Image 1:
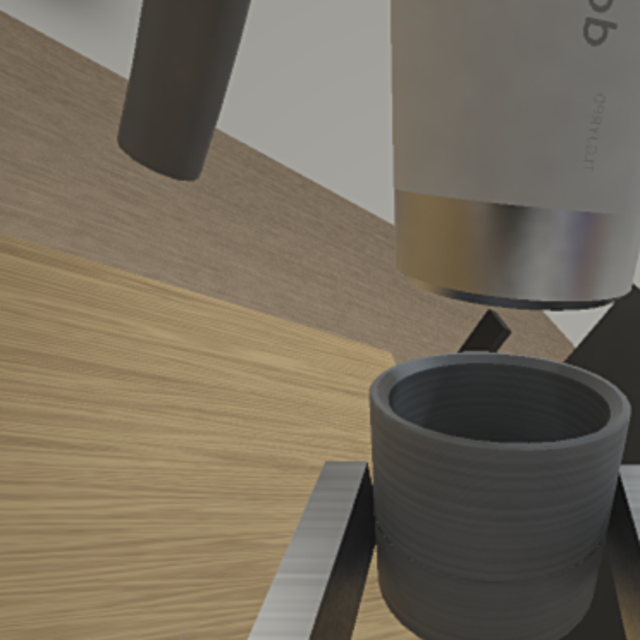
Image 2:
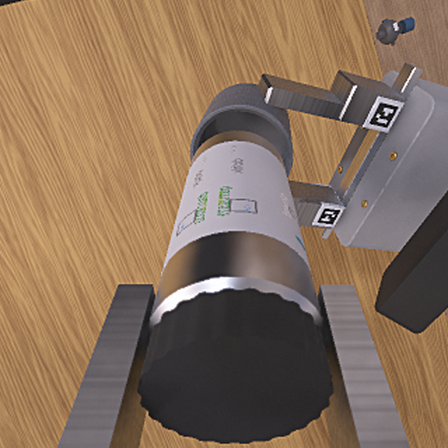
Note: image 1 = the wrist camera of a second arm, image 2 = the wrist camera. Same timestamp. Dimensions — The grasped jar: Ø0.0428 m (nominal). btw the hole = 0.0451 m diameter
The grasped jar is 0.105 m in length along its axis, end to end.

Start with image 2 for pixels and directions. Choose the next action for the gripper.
Swing the grasped jar's back end 5° to the left, pivoting on its leading end. Then slide it straight in.
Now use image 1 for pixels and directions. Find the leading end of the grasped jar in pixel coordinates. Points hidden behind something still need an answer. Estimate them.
(512, 281)
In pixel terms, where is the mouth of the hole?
(500, 387)
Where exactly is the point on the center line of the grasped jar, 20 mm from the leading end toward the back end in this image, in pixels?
(525, 160)
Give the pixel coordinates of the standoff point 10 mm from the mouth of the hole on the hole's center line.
(504, 339)
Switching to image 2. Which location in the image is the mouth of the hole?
(241, 158)
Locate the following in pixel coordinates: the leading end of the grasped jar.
(237, 175)
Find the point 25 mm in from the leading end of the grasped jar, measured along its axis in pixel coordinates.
(237, 203)
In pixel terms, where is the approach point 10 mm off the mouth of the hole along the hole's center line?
(239, 166)
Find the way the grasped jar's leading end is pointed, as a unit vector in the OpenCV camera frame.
[-0.02, -0.57, 0.82]
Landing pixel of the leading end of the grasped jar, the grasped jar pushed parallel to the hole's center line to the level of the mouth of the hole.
(241, 156)
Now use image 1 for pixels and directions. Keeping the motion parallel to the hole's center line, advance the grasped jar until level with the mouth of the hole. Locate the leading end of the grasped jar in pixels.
(504, 386)
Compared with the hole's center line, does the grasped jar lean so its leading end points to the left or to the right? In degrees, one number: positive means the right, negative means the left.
-1
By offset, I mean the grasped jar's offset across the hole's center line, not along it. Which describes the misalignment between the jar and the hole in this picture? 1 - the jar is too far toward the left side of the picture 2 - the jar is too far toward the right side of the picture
2
